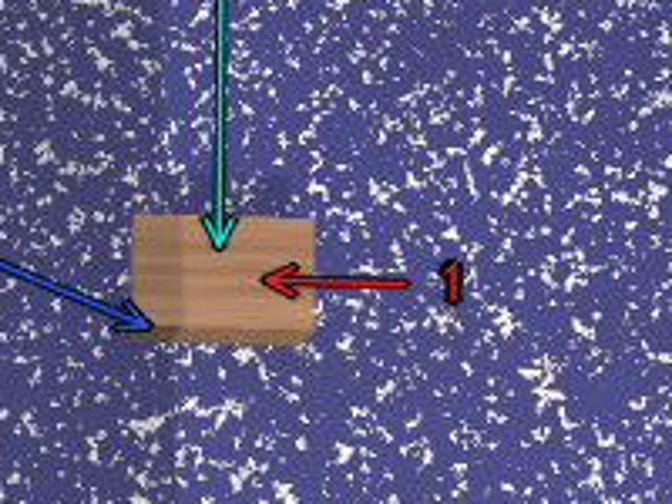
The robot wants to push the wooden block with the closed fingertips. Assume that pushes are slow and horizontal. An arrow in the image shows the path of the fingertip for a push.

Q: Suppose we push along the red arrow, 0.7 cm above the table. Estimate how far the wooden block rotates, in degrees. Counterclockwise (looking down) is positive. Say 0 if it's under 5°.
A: 0
